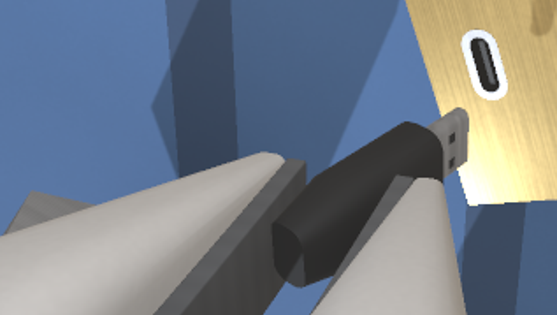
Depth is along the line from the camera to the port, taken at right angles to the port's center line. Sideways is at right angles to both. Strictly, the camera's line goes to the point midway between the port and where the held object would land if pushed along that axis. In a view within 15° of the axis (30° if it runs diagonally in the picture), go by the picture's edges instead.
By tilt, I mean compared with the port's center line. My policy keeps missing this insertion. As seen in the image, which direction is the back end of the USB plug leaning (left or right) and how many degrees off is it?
Left, 17 degrees
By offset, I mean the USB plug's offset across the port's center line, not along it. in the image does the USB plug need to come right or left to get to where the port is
left
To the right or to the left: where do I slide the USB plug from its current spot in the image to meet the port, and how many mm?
To the left, 2.9 mm
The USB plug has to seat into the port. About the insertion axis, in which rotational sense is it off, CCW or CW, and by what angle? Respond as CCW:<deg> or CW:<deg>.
CW:17
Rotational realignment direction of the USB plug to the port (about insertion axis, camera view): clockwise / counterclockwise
counterclockwise
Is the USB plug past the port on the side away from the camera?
Yes
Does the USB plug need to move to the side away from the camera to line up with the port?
No
